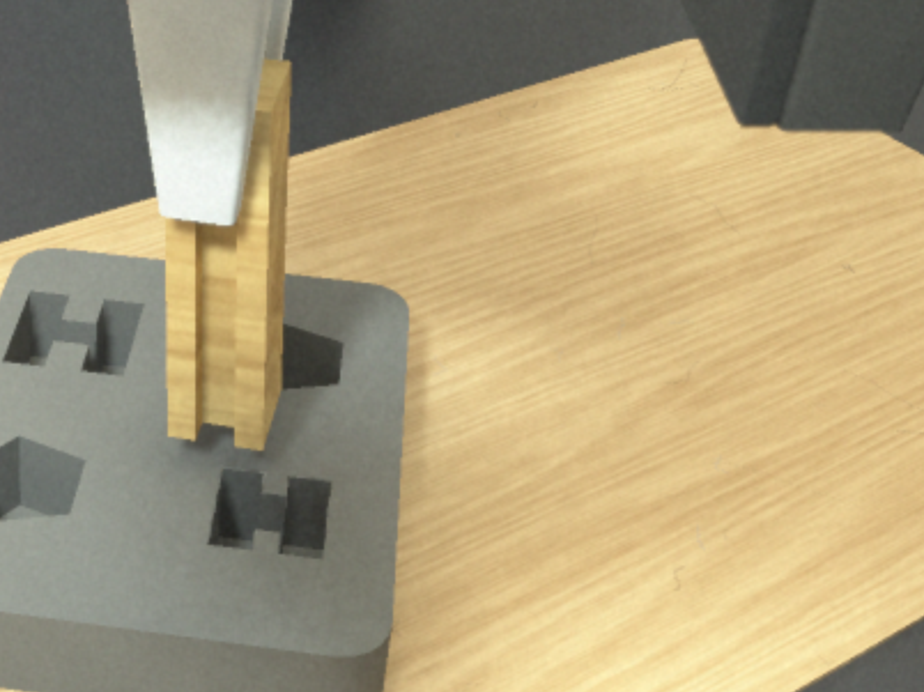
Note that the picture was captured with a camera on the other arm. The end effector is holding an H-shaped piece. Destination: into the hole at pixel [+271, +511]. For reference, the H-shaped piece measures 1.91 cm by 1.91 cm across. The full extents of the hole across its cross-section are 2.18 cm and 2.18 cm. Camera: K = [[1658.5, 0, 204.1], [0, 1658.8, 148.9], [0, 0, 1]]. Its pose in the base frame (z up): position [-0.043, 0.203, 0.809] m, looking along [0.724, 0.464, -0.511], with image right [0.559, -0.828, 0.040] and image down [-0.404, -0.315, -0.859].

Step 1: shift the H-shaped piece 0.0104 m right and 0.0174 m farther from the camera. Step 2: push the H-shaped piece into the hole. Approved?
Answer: No. That move goes the wrong way. Swing the H-shaped piece's back end 2 degrees right, pivoting on its tip. Twist it 5 degrees counterclockwise, as seen from its back end. Move the H-shaped piece 0.0104 m right and 0.0174 m closer to the camera. Then slide it straight in.

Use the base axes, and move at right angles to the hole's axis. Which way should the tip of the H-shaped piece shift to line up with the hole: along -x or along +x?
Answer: -x

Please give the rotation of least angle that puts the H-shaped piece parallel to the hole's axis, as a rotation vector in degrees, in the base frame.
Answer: [2, 1, 0]

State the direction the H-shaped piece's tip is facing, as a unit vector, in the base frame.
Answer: [0.02, -0.03, -1.00]
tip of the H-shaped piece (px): [225, 412]
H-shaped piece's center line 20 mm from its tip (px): [226, 332]
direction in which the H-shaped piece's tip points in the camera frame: [0.00, 0.86, 0.51]
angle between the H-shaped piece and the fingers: 1 degree
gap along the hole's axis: 0.0092 m
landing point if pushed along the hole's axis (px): [223, 447]
